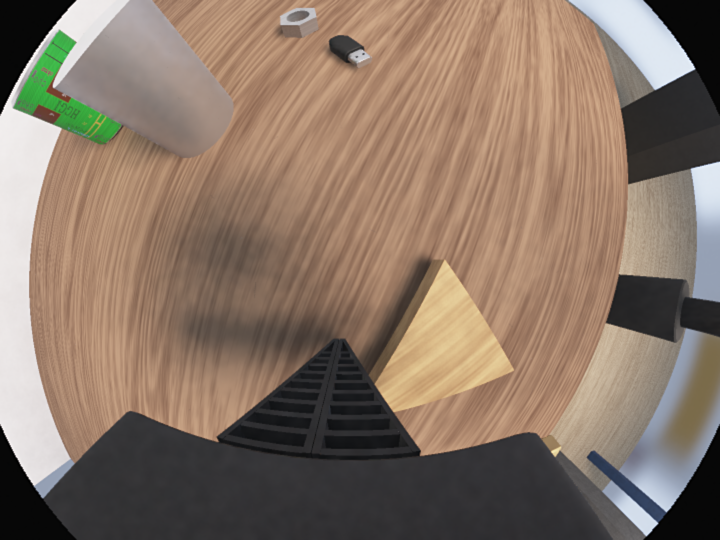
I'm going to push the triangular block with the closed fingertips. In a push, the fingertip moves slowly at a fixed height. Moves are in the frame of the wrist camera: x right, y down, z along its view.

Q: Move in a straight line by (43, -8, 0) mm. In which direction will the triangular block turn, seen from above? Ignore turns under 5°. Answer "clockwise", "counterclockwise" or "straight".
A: clockwise
